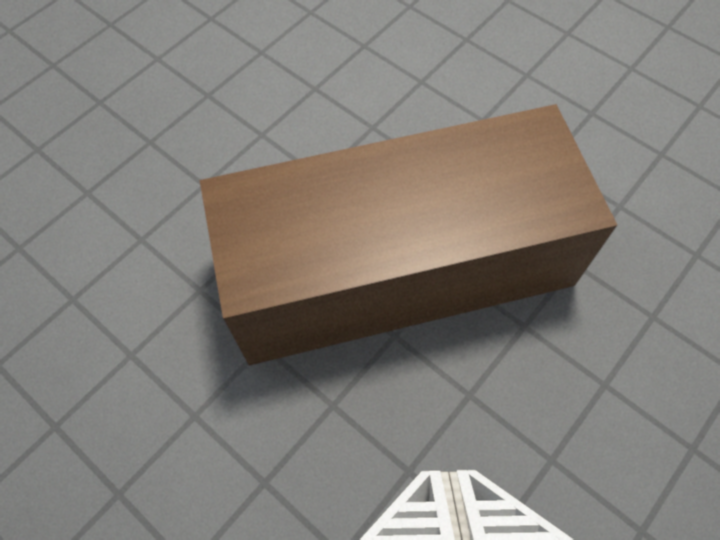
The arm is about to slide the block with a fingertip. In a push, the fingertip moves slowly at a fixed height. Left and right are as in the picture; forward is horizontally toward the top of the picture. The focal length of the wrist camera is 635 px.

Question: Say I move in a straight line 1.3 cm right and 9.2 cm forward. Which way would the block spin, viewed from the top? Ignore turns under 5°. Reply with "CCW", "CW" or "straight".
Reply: CCW
